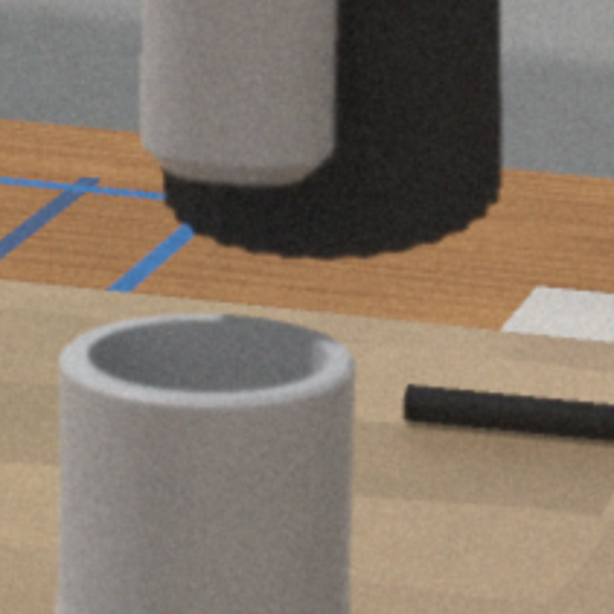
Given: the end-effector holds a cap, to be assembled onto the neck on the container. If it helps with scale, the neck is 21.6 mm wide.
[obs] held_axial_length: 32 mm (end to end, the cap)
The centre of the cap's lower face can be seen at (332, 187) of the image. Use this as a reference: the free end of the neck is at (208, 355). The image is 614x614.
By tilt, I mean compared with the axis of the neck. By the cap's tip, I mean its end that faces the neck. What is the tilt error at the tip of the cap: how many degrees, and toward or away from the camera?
9.3° away from the camera
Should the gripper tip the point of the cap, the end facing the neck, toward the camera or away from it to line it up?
Toward the camera
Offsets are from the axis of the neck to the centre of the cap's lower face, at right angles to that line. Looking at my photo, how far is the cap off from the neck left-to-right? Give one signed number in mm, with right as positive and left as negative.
+9.3 mm
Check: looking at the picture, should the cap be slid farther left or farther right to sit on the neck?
Farther left
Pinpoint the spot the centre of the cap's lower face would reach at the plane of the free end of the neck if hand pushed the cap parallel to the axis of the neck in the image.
(331, 228)
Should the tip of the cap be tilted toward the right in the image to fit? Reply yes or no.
no
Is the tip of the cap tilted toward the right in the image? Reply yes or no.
yes
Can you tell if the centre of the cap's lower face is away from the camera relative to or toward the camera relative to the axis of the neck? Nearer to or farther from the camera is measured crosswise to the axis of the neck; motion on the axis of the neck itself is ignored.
away
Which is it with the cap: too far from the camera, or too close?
Too far from the camera, 34.4 mm.
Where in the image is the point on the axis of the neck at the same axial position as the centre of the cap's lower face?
(208, 310)
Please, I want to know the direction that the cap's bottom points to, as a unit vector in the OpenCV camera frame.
[0.02, 0.90, 0.44]
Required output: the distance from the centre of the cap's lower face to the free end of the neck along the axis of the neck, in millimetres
3.4 mm
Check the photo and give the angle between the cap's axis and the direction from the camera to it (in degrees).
65.2 degrees
